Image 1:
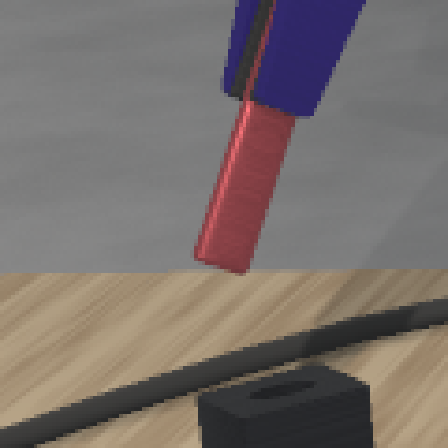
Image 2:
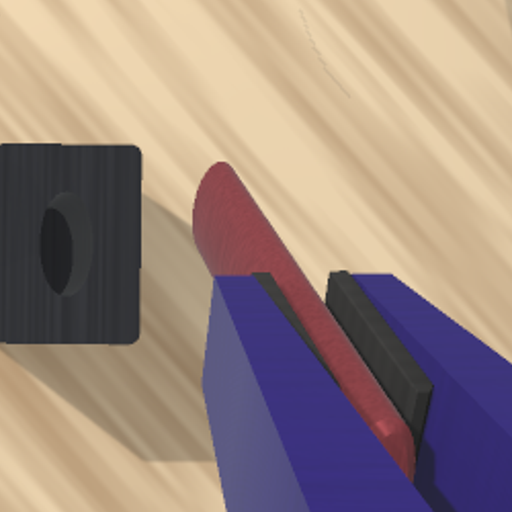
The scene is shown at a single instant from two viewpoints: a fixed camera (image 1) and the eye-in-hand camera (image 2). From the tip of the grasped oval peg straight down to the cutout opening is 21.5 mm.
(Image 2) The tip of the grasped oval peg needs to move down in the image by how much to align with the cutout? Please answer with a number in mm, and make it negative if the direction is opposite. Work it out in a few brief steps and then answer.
Tip at [214, 208], cutout at [66, 244]
Gap along the axis ≈ 21.5 mm
Pushed straight in, it lands at [178, 223]
Its miss has a component of 20.9 px up in the image
Scale that way ≈ 7.26 px/mm
Offset = 20.9 / 7.26 = 2.9 mm
Answer: 2.9
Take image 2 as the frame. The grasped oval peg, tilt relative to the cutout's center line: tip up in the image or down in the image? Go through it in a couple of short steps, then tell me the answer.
Tip at [214, 208]
10 mm back along its center line: [234, 242]
If it were straight, that would be at [234, 199]
The difference has a component of 41.4 px down in the image
At about 8.85 px/mm, that's 41.4 / 8.85 = 4.7 mm
Its back end leans asin(4.7 / 10) = 28° that way, so its tip points up in the image
Answer: Up
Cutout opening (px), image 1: [281, 390]
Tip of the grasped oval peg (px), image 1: [218, 268]
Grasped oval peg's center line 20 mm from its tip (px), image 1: [250, 168]
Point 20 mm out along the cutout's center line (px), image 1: [271, 287]
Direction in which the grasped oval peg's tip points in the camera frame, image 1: [-0.30, 0.94, -0.17]
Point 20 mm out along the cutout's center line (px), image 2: [84, 233]
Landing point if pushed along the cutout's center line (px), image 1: [230, 376]
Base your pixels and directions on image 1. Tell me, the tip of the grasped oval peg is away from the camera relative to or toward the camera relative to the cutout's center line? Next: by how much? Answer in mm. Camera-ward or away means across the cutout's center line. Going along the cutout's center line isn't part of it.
12.4 mm away
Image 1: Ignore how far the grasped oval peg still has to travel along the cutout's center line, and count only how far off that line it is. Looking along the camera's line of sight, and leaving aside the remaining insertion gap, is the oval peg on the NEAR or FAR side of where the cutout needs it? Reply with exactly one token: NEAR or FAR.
FAR
